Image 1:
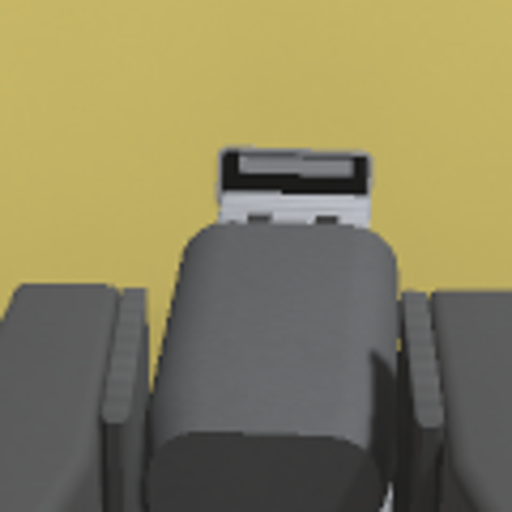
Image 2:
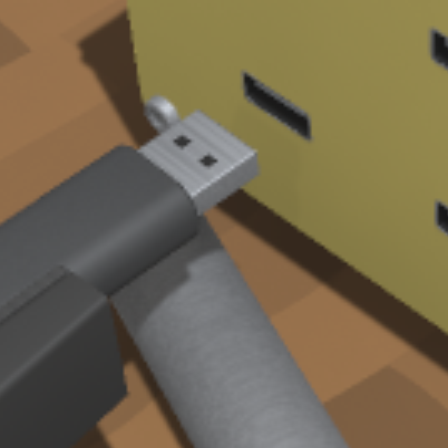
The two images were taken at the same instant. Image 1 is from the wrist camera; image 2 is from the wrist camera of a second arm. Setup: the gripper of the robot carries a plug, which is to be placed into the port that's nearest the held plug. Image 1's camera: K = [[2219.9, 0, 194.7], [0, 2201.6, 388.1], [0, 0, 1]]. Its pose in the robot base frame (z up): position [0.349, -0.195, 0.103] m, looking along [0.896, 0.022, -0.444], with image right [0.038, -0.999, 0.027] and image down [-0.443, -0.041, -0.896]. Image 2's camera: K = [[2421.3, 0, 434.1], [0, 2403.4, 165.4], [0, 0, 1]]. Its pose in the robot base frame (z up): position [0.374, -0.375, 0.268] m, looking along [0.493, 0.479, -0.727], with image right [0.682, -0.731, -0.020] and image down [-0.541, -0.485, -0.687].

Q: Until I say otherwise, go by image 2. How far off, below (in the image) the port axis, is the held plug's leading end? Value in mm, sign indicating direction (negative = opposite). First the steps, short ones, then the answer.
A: Tip at [229, 141], port at [276, 106]
Gap along the axis ≈ 8.9 mm
Pushed straight in, it lands at [277, 106]
Its miss has a component of 0.3 px down in the image
Scale that way ≈ 7.37 px/mm
Offset = 0.3 / 7.37 = 0.0 mm
Answer: 0.0

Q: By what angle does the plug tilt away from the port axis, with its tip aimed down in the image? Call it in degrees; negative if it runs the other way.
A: 2
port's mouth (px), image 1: [294, 180]
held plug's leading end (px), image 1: [295, 218]
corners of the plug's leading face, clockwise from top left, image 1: [222, 190], [371, 195], [369, 246], [222, 241]
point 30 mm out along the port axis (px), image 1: [295, 326]
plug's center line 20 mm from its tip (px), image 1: [283, 321]
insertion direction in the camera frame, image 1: [0.04, -0.44, 0.90]
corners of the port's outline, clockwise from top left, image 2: [243, 72], [307, 115], [310, 140], [246, 97]
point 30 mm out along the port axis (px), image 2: [110, 227]
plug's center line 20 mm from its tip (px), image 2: [113, 220]
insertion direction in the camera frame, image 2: [0.68, -0.54, 0.49]
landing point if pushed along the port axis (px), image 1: [295, 179]
